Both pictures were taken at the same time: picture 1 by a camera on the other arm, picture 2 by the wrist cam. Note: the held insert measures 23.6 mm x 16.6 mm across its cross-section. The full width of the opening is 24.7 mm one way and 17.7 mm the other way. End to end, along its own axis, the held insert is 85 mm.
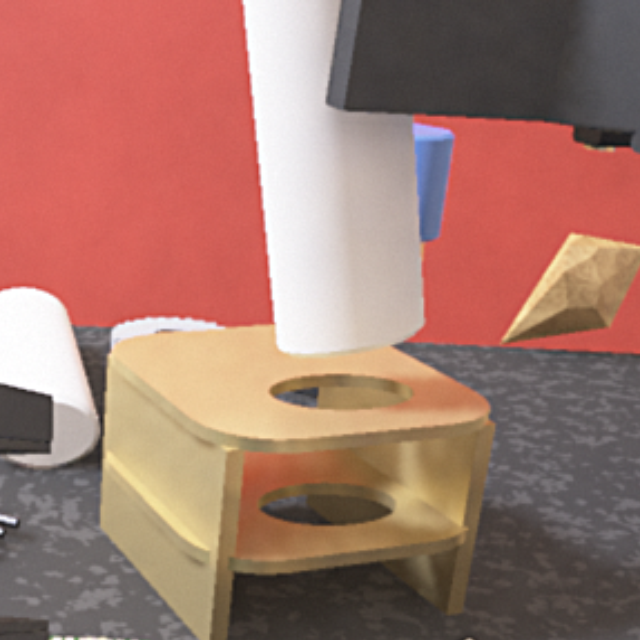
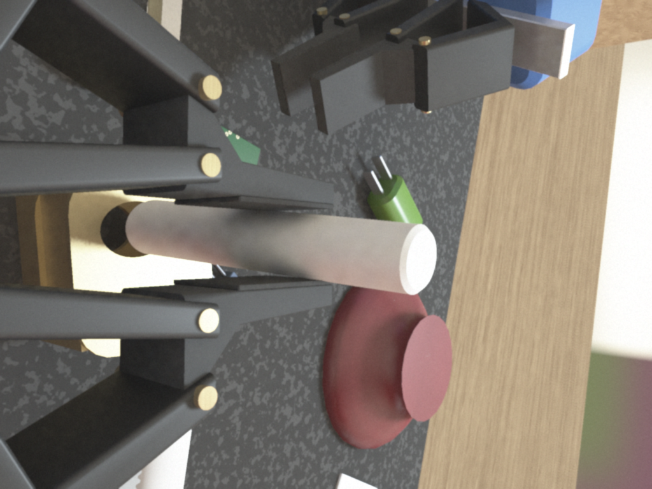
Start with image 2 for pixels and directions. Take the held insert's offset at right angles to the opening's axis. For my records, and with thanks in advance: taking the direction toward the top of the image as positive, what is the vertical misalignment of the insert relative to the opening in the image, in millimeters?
+0.9 mm
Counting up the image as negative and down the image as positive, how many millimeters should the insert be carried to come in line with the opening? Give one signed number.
+0.9 mm
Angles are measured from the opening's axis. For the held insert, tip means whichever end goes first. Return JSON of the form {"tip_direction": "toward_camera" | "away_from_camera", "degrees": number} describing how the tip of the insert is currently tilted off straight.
{"tip_direction": "toward_camera", "degrees": 10}
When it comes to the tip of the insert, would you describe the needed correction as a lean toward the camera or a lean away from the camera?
Away
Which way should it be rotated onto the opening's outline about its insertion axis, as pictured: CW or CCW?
CCW
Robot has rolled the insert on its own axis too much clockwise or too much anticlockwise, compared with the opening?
clockwise
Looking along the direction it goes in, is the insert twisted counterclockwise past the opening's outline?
No.
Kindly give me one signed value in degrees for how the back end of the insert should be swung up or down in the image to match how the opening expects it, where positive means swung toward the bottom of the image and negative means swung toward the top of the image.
-4°
